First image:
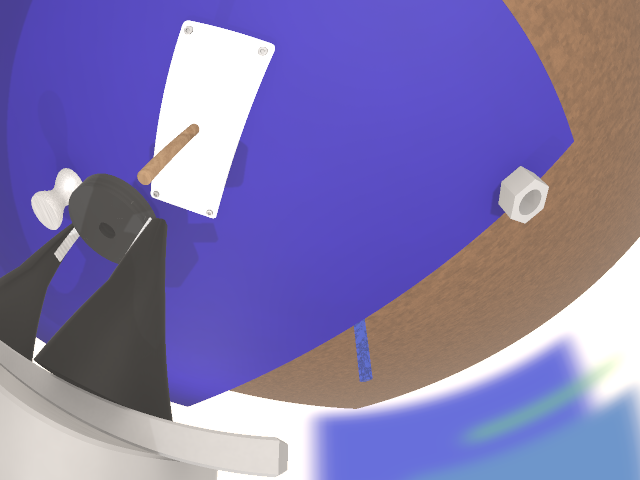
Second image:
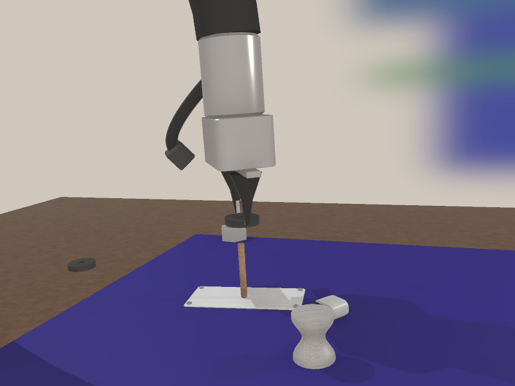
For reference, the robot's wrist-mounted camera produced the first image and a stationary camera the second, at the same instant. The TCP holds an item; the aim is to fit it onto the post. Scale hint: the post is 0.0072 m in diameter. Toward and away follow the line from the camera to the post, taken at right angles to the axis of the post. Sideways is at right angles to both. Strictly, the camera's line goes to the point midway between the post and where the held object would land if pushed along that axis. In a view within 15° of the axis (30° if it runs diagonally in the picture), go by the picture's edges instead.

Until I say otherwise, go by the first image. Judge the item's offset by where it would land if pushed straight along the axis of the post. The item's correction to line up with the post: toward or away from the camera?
Toward

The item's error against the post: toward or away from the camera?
Away

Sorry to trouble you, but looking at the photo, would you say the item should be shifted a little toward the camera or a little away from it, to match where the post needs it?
toward

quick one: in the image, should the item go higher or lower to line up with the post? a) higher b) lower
a

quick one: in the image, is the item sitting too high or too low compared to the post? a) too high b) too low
b

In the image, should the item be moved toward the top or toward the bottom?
Top
